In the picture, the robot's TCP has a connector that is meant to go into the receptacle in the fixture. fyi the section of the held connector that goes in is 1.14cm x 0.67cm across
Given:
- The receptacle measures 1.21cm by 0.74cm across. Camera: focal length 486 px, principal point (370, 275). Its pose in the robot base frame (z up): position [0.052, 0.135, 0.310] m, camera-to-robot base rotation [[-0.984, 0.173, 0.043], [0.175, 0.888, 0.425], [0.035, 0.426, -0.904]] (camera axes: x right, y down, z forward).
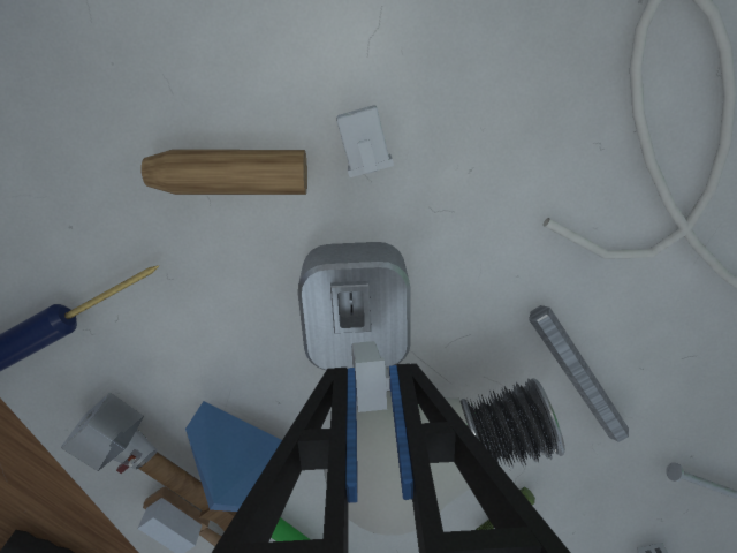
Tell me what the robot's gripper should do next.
Tilt the connector's tail end 5° to the left and 13° further from the camera, pivoting on its leading end. Move the connector 3.4 mm to the left and 9.4 mm nearer to the camera. Then guide it straight in.
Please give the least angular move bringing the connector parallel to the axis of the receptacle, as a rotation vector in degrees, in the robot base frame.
[-12, 7, 0]
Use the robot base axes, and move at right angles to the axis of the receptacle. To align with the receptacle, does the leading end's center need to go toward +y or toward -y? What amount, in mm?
9.9 mm -y
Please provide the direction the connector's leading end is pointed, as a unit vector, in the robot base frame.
[0.12, 0.21, -0.97]
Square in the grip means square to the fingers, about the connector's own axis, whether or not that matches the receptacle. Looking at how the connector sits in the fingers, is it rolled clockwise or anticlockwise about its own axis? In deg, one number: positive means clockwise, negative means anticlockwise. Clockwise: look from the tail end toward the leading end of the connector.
-1
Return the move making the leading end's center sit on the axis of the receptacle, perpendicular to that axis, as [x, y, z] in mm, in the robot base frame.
[1.8, -9.9, 0.0]
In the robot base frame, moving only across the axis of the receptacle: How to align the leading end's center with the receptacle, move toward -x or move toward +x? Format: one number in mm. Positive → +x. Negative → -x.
1.8
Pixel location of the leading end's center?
(364, 361)
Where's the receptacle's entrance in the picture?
(351, 310)
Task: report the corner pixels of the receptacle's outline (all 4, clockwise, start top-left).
(337, 292), (363, 290), (364, 327), (339, 328)
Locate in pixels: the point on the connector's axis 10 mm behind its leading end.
(368, 376)
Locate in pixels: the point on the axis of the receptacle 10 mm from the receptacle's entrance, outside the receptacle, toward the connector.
(351, 328)
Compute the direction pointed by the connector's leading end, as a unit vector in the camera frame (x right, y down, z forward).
[-0.11, -0.21, 0.97]
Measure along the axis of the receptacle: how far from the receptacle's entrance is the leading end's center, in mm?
12.2 mm
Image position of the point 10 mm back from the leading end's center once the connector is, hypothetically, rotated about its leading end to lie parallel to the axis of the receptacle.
(365, 384)
